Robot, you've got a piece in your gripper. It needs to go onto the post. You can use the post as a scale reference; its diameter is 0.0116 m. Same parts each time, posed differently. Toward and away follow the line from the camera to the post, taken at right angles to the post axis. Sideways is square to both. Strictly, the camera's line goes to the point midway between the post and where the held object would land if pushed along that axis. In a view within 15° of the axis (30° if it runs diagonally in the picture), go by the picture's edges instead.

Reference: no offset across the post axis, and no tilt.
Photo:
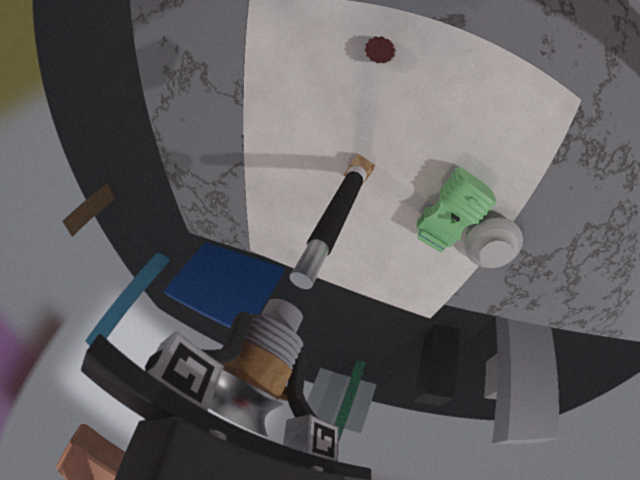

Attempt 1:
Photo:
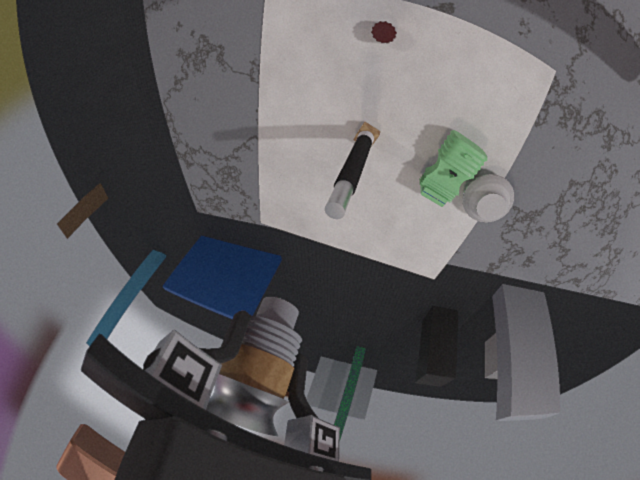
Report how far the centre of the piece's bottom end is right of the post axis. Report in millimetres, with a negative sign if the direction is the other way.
-4.8
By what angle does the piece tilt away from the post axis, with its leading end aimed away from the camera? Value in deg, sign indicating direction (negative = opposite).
-1
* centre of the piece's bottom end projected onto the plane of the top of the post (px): [321, 219]
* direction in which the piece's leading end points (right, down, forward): [0.25, -0.72, 0.65]

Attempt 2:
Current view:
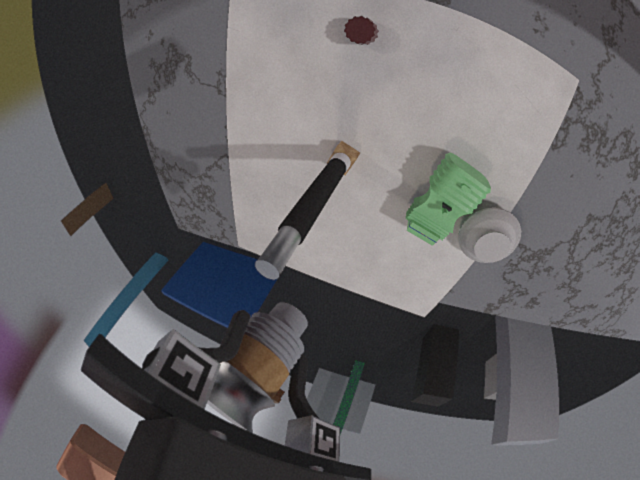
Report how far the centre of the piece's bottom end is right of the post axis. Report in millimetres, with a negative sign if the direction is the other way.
19.1
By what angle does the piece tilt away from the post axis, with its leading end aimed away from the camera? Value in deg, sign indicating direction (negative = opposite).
4
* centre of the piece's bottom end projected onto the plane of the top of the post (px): [299, 300]
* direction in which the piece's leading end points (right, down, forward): [0.46, -0.50, 0.73]

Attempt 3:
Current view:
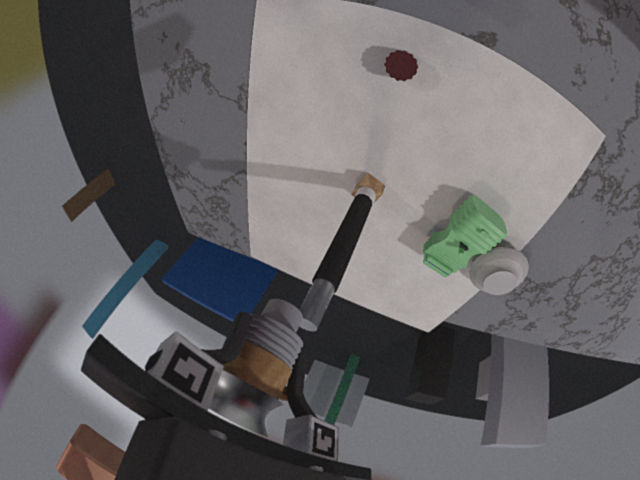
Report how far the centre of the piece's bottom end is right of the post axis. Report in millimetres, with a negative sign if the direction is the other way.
-10.8
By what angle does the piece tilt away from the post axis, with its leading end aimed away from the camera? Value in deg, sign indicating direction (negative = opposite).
2
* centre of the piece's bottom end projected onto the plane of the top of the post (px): [287, 307]
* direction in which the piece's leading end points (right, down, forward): [0.35, -0.64, 0.68]

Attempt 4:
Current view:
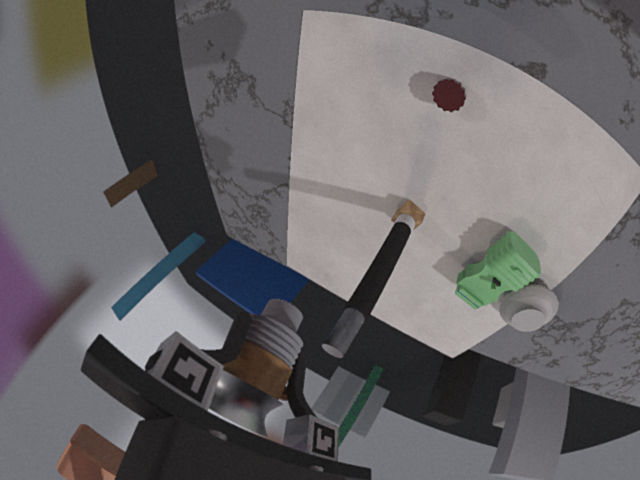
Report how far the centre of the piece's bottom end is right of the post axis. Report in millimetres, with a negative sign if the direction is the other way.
-28.3
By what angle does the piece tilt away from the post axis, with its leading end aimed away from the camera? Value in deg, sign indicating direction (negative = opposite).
4
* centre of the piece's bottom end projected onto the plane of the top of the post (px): [287, 307]
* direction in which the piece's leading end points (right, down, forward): [0.35, -0.64, 0.68]

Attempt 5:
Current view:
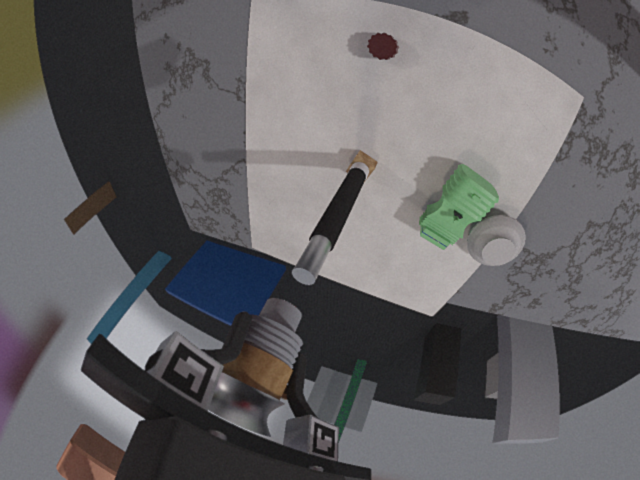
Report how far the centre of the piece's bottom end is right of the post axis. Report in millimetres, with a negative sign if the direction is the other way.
-0.7
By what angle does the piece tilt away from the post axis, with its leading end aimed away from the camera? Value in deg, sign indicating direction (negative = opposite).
-1
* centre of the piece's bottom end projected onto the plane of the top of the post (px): [301, 277]
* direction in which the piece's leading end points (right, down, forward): [0.32, -0.68, 0.66]

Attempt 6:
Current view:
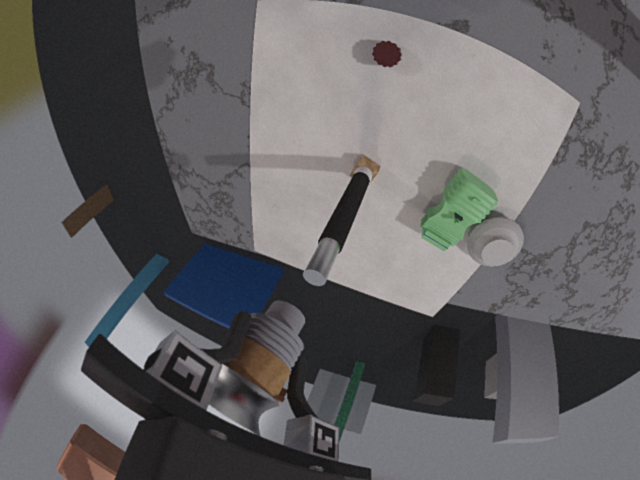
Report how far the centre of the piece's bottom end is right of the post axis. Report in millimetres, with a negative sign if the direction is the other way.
-3.3
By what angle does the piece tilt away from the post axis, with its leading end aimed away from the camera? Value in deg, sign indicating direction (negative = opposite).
3
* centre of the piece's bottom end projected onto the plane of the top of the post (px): [307, 276]
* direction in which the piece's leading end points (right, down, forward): [0.40, -0.57, 0.72]

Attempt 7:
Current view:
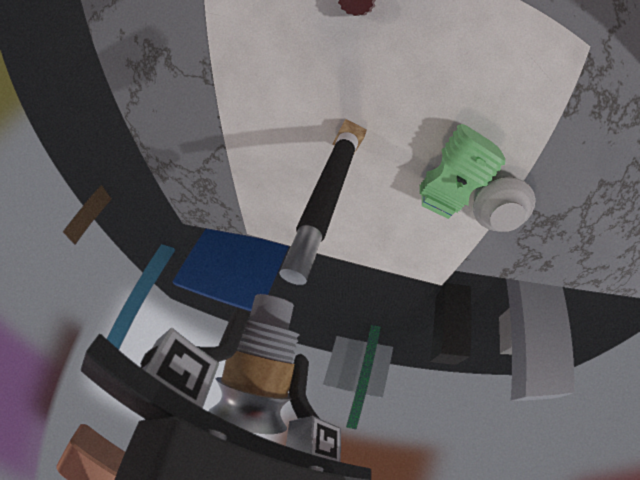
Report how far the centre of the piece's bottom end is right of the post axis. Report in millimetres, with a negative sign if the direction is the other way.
-3.5
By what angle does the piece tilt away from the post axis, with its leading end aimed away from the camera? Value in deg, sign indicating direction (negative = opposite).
-8
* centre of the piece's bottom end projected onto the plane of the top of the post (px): [282, 280]
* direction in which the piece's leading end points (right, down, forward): [0.18, -0.87, 0.45]
